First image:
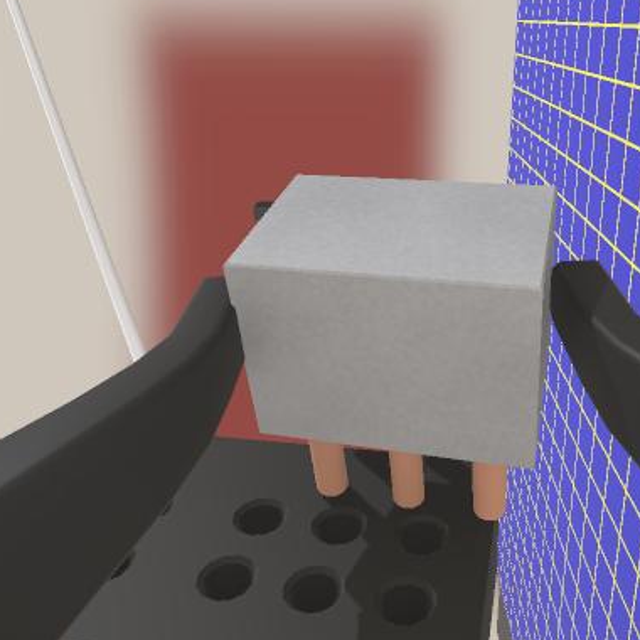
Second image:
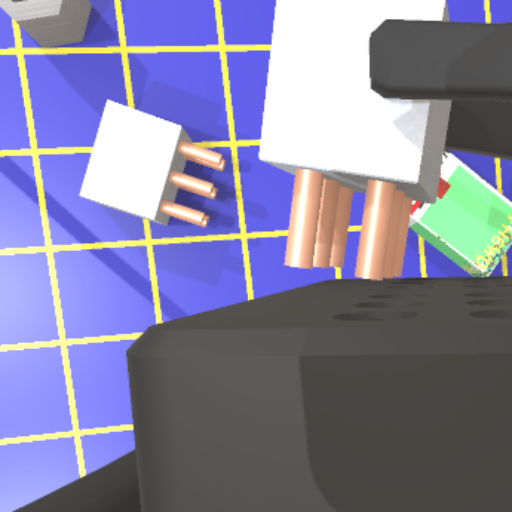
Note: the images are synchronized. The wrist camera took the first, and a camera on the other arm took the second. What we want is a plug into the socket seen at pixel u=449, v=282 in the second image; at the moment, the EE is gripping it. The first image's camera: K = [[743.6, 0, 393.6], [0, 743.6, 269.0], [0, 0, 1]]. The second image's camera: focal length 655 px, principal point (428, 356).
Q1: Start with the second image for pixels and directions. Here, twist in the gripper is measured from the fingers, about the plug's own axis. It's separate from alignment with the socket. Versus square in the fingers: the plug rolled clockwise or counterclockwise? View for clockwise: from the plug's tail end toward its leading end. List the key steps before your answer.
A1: Across its leading end, its midline runs from (308, 264) to (388, 277)
Square in the fingers, that would run from (306, 265) to (388, 277)
So it's rolled about 15° clockwise
=> clockwise

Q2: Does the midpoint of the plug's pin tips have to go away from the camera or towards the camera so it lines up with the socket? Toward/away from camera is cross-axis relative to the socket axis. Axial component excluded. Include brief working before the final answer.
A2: The second image: leading end at (348, 271), socket at (449, 282)
The first image: leading end at (417, 465), socket at (327, 554)
Let g be the gap along the axis, d the offset away from the second image's camera, and s the offset to the right in the second image
s ≈ -17.8 mm
In the second image it looks 2.4 mm out along the axis: 1.0 g + 0.05 d = 2.4
In the first image it looks 15.3 mm across the axis (right is positive): 0.96 d - 0.27 s = 15.3
Solving: g = 1.9 mm, d = 10.9 mm
=> towards

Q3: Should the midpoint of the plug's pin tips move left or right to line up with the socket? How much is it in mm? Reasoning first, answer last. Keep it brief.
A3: Leading end at (348, 271), socket at (449, 282)
Gap along the axis ≈ 1.9 mm
Pushed straight in, it lands at (348, 281)
Its miss has a component of 100.2 px left
Scale that way ≈ 5.63 px/mm
Offset = 100.2 / 5.63 = 17.8 mm
=> right, 17.8 mm

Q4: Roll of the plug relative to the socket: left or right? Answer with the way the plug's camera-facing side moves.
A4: left

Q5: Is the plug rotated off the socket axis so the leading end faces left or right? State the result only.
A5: left

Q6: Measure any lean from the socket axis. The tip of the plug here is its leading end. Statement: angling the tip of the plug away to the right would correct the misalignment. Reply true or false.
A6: true

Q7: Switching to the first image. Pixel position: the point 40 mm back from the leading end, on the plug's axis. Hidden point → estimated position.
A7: (401, 243)

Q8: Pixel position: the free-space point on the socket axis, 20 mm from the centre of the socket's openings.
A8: (314, 431)

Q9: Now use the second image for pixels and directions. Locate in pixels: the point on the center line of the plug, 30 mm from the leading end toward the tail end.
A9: (371, 103)

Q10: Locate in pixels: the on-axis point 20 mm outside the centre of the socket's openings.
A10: (447, 160)

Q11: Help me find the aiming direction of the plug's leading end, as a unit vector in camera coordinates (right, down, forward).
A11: [-0.16, 0.98, 0.16]

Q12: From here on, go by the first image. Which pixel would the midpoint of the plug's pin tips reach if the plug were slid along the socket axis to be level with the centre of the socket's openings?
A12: (418, 475)

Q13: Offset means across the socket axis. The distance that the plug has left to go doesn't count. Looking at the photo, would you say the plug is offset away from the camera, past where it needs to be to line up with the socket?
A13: Yes

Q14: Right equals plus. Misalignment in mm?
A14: 14.0 mm

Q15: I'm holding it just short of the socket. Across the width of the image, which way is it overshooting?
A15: To the right.
